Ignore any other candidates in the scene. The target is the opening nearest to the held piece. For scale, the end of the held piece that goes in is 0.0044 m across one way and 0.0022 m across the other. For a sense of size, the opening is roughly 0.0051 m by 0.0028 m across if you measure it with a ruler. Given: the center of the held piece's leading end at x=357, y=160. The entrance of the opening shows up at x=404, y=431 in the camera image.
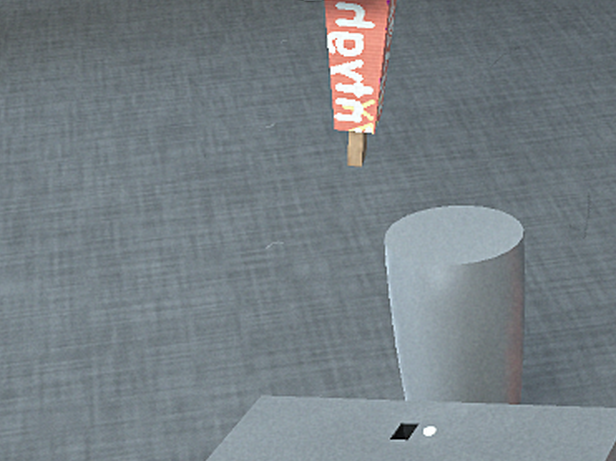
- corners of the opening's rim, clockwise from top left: x=402, y=423, x=418, y=423, x=407, y=439, x=391, y=438
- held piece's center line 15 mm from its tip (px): x=359, y=69
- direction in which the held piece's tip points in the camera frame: [-0.05, 0.86, 0.51]
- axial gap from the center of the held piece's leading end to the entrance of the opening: 45.6 mm
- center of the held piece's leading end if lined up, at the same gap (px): x=356, y=170
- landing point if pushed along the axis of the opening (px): x=404, y=418
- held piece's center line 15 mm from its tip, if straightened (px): x=339, y=67
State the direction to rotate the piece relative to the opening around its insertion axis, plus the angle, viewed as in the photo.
clockwise, 13°
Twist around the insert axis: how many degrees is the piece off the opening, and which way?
13°, counterclockwise
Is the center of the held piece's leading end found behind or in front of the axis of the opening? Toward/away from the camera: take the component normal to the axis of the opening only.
behind
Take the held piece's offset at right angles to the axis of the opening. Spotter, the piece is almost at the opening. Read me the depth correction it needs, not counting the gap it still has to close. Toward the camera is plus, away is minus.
+4.3 mm
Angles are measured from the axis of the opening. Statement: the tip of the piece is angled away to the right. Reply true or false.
false
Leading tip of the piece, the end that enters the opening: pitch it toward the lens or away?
Toward the lens
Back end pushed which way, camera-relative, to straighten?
Away from the camera.
